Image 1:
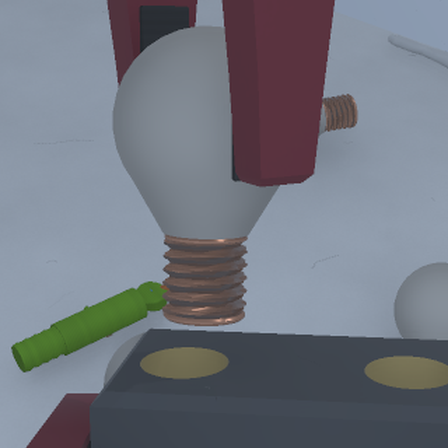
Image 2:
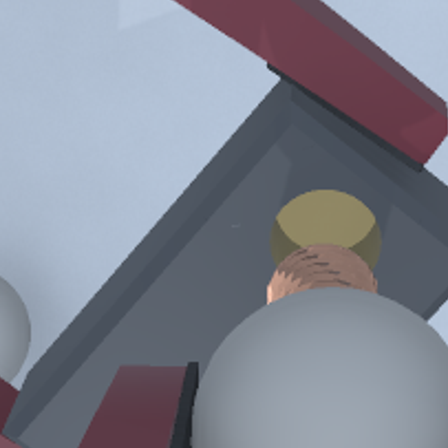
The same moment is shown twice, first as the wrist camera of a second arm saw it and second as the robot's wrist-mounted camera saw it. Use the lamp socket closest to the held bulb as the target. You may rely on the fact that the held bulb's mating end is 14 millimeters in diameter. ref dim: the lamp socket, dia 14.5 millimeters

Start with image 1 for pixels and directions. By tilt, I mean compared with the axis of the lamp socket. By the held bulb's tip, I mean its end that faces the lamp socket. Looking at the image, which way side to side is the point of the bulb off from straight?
Left
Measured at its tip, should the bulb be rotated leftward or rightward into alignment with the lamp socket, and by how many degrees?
Rightward, 2°
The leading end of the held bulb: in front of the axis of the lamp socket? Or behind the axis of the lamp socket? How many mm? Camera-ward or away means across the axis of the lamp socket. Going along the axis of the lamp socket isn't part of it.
behind, 1 mm
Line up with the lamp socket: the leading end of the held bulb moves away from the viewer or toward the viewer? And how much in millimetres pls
toward, 1 mm
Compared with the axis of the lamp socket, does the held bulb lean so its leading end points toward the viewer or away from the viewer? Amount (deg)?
toward, 4 degrees
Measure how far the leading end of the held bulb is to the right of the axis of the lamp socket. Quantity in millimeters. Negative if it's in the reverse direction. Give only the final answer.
+3
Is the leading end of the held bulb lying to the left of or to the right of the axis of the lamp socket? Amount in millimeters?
right, 3 mm
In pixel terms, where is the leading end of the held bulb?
[204, 316]
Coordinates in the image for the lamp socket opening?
[184, 362]
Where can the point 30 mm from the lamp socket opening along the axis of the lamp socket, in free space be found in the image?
[181, 182]
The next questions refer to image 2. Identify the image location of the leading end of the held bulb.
[322, 290]
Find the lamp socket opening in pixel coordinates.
[325, 242]
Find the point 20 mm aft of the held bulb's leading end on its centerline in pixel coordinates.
[329, 373]
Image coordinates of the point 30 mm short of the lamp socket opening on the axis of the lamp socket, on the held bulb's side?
[323, 344]
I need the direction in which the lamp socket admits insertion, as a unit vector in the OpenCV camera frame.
[0.00, -0.30, 0.96]
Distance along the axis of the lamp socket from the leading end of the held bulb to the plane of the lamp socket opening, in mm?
7 mm
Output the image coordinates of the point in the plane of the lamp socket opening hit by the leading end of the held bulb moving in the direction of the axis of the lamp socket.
[323, 267]
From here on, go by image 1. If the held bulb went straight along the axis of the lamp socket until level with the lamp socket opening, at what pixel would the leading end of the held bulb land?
[204, 358]
